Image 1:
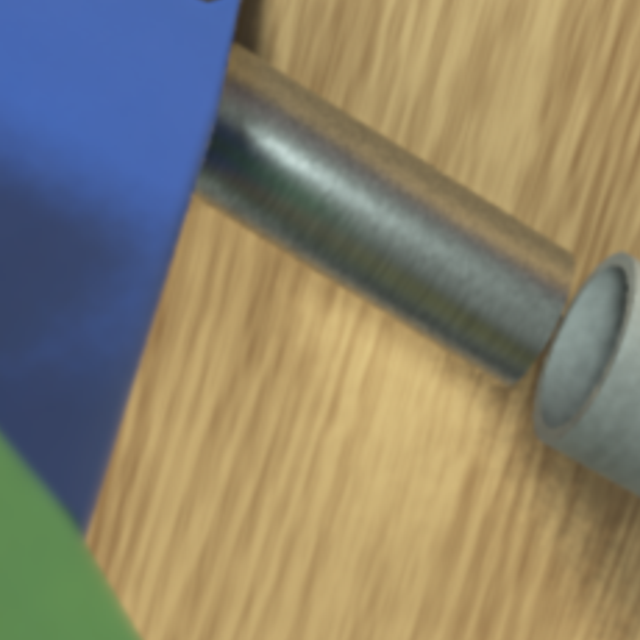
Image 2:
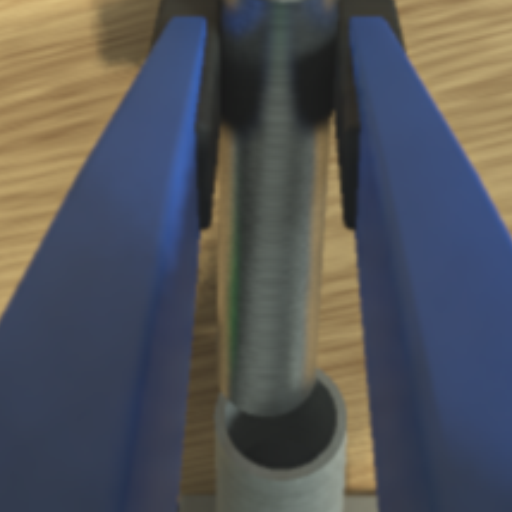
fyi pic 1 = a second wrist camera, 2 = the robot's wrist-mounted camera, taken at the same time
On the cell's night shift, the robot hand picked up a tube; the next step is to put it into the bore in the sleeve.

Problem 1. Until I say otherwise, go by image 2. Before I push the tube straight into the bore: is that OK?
No. Shift the tube 3 mm right and 5 mm towards the camera. Then guide it straight in.
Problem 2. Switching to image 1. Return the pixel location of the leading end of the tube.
(536, 317)
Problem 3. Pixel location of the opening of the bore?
(583, 343)
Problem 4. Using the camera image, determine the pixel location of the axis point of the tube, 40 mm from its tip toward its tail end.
(276, 156)
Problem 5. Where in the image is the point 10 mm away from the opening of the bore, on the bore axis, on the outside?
(516, 305)
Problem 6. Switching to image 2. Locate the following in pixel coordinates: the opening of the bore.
(281, 414)
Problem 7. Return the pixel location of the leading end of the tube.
(266, 371)
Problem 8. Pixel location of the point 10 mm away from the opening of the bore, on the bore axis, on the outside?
(281, 375)
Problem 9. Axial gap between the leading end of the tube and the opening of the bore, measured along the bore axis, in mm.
5 mm
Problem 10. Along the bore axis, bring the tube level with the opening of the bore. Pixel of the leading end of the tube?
(266, 391)
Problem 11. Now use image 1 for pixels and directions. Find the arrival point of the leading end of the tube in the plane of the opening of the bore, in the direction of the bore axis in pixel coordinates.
(571, 336)
